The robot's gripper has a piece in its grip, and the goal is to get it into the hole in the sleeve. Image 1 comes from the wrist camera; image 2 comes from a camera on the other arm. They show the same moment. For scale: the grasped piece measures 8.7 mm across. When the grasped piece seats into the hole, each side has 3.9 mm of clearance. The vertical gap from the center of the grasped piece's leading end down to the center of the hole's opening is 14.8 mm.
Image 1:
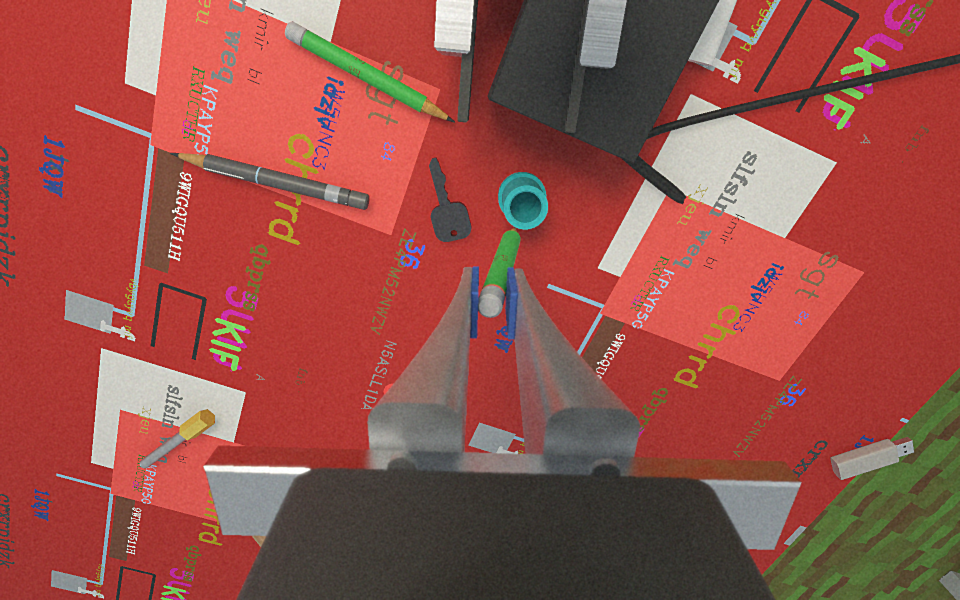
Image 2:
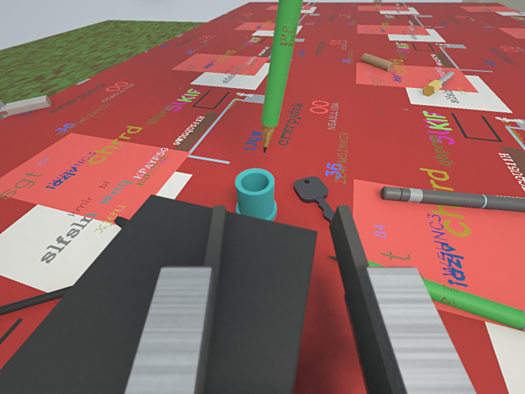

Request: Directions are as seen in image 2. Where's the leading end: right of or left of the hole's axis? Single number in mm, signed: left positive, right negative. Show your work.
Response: Leading end at (264, 152), hole at (254, 180)
Gap along the axis ≈ 14.8 mm
Pushed straight in, it lands at (264, 172)
Its miss has a component of 10.1 px right
Scale that way ≈ 1.67 px/mm
Offset = 10.1 / 1.67 = 6.0 mm
=> -6.0
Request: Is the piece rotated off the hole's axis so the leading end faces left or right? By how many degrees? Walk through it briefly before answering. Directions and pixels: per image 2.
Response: Leading end at (264, 152)
50 mm back along its center line: (282, 50)
If it were straight, that would be at (262, 50)
The difference has a component of 19.5 px right
At about 2.46 px/mm, that's 19.5 / 2.46 = 7.9 mm
Its tail end leans asin(7.9 / 50) = 9° that way, so its leading end points left
=> Left, 9°
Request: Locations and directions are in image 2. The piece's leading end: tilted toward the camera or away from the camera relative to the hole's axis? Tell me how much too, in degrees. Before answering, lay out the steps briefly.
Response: Leading end at (264, 152)
50 mm back along its center line: (282, 50)
If it were straight, that would be at (262, 50)
The difference has a component of 0.5 px away from the camera
At about 0.72 px/mm, that's 0.5 / 0.72 = 0.7 mm
Its tail end leans asin(0.7 / 50) = 1° that way, so its leading end points toward the camera
=> Toward, 1°
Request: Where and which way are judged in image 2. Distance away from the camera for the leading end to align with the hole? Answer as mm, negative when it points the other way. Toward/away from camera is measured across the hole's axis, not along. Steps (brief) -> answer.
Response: Image 2: leading end at (264, 152), hole at (254, 180)
Image 1: leading end at (514, 228), hole at (525, 207)
Let g be the gap along the axis, d the offset away from image 2's camera, and s the offset to the right in image 2
s ≈ 6.1 mm
In image 2 it looks 15.6 mm out along the axis: 0.74 g + 0.68 d - 0.02 s = 15.6
In image 1 it looks 7.4 mm out along the axis: 0.26 g + 0.87 d - 0.42 s = 7.4
Solving: g = 14.8 mm, d = 7.0 mm
=> -7.0
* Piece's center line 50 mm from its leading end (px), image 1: (503, 262)
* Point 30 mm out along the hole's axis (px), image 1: (531, 223)
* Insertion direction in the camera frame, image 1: [0.00, -0.42, 0.91]
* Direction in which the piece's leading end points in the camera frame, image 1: [0.16, -0.41, 0.90]
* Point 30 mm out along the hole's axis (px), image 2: (252, 136)
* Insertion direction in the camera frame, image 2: [0.03, 0.68, 0.73]
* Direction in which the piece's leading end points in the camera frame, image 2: [-0.13, 0.69, 0.71]
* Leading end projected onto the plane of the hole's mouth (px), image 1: (512, 220)
